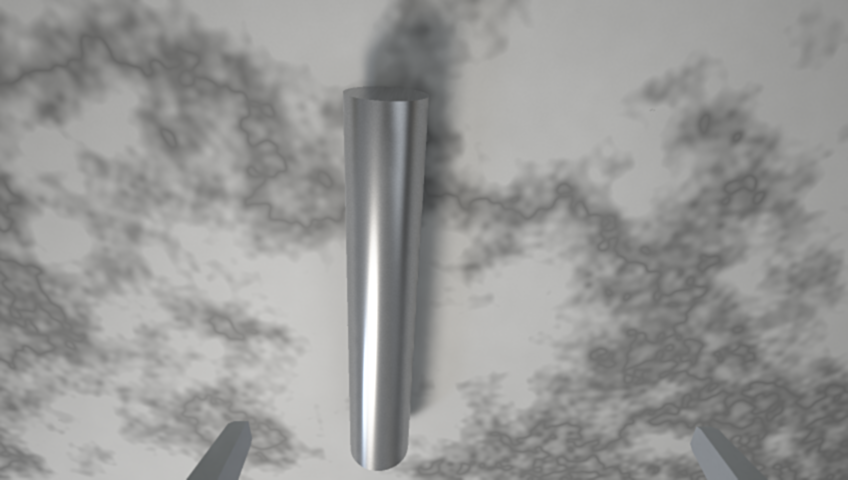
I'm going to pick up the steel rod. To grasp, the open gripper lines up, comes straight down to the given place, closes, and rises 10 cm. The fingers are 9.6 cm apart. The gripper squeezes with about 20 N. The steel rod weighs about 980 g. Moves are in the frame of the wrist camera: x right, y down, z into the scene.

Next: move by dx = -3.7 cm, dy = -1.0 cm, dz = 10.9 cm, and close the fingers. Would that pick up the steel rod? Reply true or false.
true

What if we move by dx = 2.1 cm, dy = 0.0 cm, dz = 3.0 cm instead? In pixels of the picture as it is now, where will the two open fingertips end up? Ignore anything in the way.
(364, 386) and (707, 390)

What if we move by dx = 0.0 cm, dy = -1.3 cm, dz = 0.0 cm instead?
(250, 369) and (692, 374)

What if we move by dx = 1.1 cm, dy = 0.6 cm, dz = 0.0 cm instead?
(303, 457) and (746, 463)

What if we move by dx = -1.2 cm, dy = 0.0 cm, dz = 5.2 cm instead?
(273, 365) and (565, 368)

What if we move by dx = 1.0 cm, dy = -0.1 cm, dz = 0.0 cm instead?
(296, 426) and (739, 432)

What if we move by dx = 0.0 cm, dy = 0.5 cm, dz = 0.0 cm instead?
(250, 453) and (693, 459)
